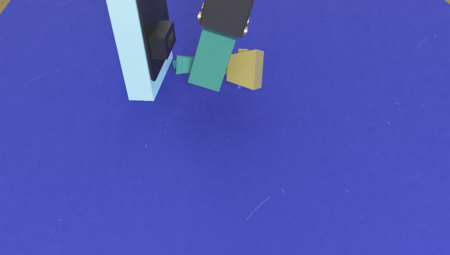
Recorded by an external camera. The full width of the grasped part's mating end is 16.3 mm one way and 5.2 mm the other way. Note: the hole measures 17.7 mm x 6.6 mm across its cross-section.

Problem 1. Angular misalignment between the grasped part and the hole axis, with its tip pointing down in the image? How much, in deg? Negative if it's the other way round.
-2
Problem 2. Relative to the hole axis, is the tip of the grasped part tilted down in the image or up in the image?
up
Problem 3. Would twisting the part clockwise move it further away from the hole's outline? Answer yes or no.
Yes
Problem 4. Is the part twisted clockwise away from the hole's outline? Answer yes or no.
Yes
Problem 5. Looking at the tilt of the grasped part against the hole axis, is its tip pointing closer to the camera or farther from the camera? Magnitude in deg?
4° farther
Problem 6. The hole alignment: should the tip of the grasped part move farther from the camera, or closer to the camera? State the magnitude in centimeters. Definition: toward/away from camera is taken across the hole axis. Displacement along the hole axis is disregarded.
Unclear from this view: probably between 1.6 cm farther and 2.7 cm farther. A closer look or another angle would help.
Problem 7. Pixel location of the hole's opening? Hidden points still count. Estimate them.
[170, 39]
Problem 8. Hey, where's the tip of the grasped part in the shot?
[176, 64]
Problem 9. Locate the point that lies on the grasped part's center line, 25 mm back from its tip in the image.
[212, 66]
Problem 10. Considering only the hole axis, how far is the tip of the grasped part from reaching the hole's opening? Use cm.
0.9 cm
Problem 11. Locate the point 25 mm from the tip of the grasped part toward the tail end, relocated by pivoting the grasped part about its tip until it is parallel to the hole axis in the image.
[213, 65]
